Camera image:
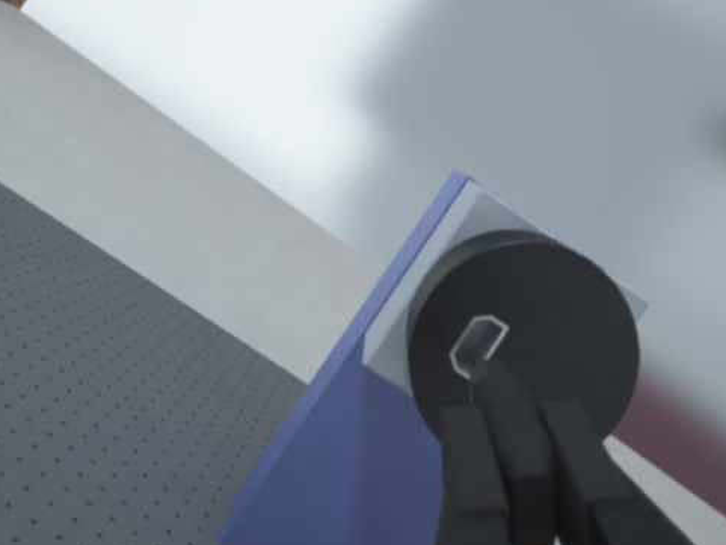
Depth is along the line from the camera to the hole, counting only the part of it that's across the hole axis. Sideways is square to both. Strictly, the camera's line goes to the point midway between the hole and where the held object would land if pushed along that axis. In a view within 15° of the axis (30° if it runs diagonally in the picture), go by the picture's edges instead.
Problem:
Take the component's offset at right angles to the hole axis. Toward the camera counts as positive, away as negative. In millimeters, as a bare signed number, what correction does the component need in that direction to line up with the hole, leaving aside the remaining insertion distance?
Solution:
1.0
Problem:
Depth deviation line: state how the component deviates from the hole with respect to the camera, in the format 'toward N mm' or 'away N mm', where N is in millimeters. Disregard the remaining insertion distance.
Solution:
away 1.0 mm
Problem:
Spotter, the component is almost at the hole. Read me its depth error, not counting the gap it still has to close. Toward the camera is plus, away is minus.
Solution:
-1.0 mm
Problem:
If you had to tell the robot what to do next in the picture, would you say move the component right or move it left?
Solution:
I'd say move it right.
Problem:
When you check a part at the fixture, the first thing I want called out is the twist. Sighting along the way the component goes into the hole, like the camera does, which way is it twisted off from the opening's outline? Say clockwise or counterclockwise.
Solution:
counterclockwise
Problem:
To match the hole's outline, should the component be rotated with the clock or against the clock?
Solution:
with
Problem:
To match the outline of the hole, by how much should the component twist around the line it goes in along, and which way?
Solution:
Clockwise, 37°.
